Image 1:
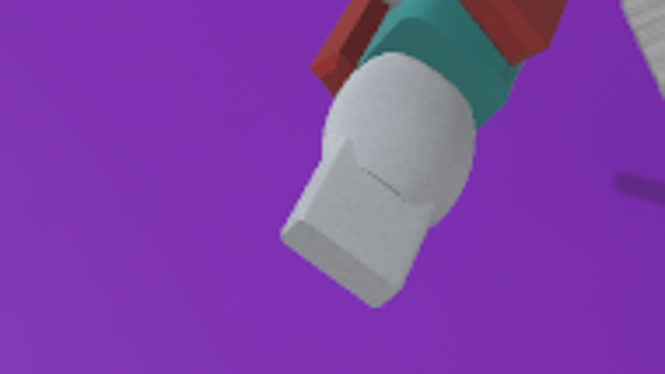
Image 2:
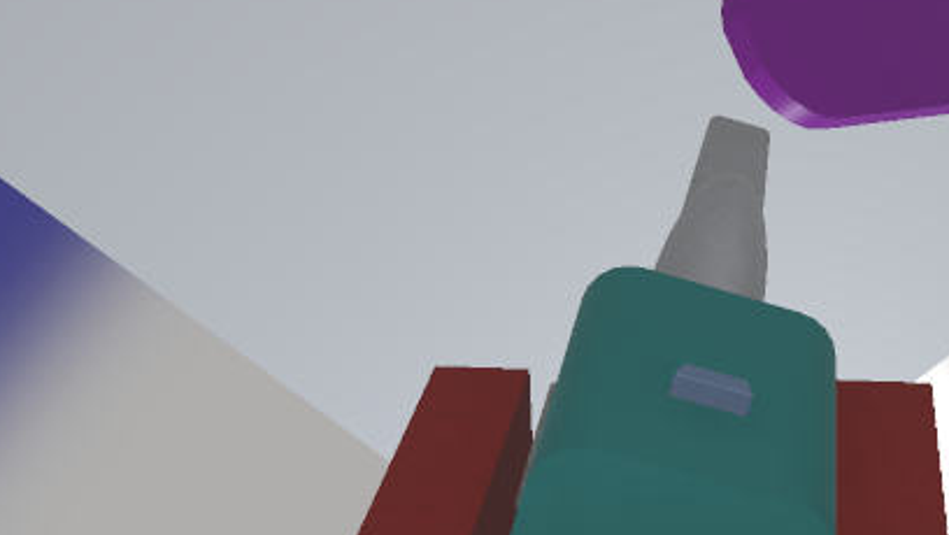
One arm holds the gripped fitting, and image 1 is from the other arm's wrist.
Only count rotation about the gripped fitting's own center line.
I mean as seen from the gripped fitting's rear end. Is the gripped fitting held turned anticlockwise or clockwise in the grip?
Clockwise
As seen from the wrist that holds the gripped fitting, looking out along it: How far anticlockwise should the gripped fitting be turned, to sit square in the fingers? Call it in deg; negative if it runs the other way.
16
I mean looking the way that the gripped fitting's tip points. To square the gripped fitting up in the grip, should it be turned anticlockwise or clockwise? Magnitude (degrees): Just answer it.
Anticlockwise, 16°
